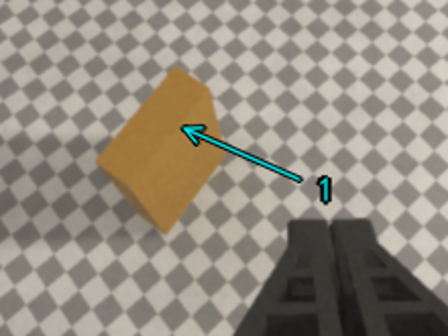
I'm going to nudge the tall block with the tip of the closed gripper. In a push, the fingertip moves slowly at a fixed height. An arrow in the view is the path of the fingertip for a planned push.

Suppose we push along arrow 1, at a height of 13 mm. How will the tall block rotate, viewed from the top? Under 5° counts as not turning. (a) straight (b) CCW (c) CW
b
